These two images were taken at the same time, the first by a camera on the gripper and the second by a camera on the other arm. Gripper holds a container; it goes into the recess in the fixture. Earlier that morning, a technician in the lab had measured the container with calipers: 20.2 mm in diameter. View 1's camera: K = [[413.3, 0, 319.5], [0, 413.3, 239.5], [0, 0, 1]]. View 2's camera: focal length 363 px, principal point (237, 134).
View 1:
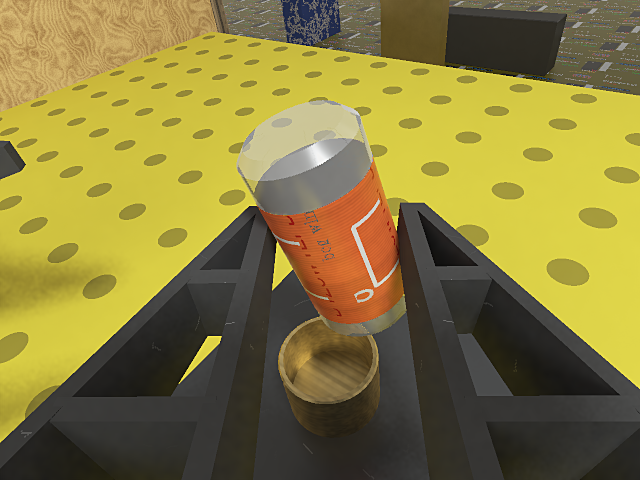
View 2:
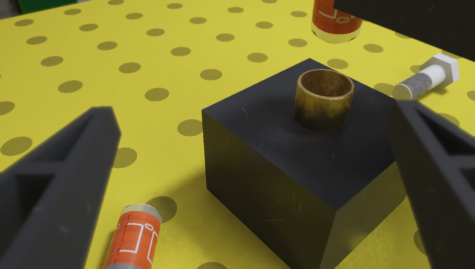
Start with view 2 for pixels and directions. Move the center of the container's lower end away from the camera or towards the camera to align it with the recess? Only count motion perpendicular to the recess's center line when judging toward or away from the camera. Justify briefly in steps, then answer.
View 2: lower end at (334, 31), recess at (326, 82)
View 1: lower end at (366, 300), recess at (327, 354)
Let g be the gap along the axis, d the offset away from view 2's camera, and s the offset to the right in view 2
s ≈ -0.7 mm
In view 2 it looks 21.7 mm out along the axis: 0.86 g + 0.52 d = 21.7
In view 1 it looks 10.2 mm across the axis (right is positive): 0.98 d - 0.21 s = 10.2
Solving: g = 19.0 mm, d = 10.3 mm
Answer: towards
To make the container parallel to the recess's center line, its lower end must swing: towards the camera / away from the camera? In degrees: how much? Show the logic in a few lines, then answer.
If it were straight, the container would be seen about 67° from end-on
It's seen about 53° from end-on
Its tail end leans 67 - 53 = 14° towards the camera, so its lower end points away from the camera
Answer: towards, 14°
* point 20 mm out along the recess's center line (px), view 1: (317, 301)
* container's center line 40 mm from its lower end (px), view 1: (295, 136)
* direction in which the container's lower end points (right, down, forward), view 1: [0.34, 0.71, 0.62]
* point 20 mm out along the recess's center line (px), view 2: (334, 40)
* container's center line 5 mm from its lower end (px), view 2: (336, 21)
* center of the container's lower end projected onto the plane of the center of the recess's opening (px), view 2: (326, 70)
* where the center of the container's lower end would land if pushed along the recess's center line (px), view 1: (370, 352)
